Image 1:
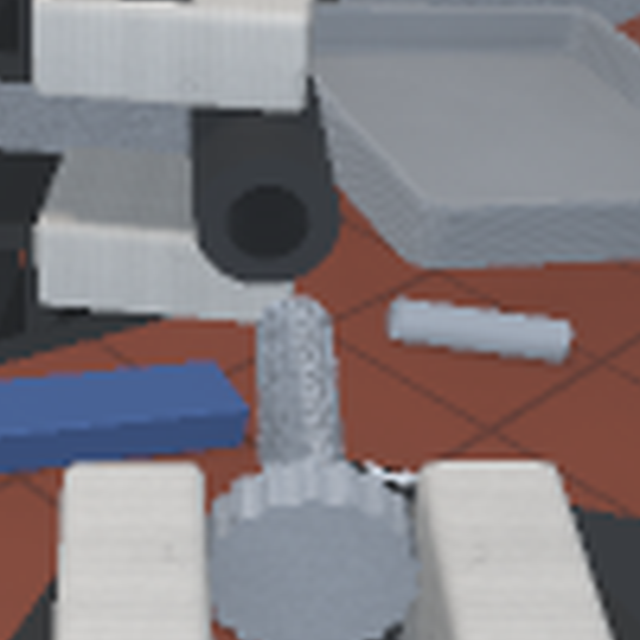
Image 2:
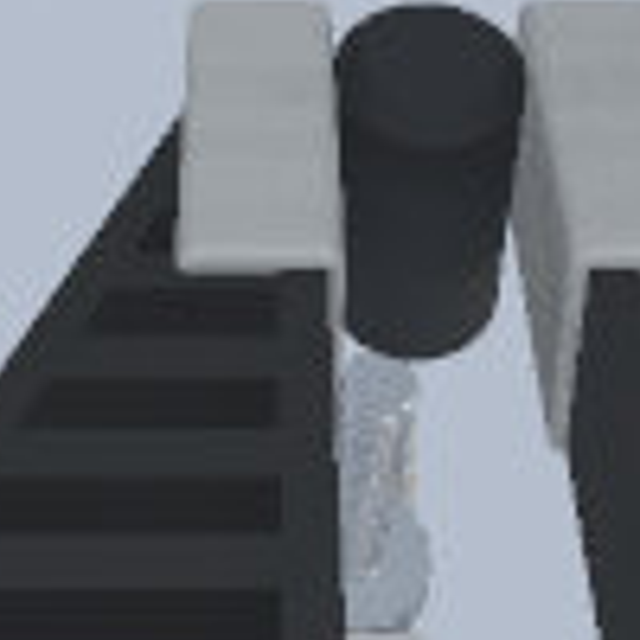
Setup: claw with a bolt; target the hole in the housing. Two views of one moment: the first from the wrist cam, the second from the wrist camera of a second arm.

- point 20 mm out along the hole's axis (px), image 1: (283,354)
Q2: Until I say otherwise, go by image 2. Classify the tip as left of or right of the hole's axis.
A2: left
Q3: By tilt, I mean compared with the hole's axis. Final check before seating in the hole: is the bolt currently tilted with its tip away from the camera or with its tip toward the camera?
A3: It is tilted with its tip 2.0° away from the camera.
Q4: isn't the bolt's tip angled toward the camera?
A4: no
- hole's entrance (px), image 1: (267,222)
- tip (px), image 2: (381,381)
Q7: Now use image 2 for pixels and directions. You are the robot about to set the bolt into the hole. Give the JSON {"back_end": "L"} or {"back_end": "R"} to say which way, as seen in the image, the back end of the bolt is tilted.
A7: {"back_end": "L"}
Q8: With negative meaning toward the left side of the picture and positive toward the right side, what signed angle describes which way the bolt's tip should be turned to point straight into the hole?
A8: -4.0°
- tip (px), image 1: (292,325)
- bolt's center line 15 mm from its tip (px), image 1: (301,451)
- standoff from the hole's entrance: 13.7 mm
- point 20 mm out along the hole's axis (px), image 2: (396,441)
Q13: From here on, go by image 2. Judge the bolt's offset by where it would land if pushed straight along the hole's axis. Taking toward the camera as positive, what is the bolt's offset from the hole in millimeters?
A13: -1.0 mm
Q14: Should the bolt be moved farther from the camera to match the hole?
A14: No
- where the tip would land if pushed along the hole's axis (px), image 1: (281,237)
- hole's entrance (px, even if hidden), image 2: (410,285)
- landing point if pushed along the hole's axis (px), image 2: (389,271)
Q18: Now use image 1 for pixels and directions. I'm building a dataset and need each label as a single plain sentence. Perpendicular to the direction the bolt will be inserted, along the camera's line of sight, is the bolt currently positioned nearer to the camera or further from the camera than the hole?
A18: It is positioned further from the camera.
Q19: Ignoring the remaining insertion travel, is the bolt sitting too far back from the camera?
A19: Yes.
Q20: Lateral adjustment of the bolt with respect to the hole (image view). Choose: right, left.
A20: Left
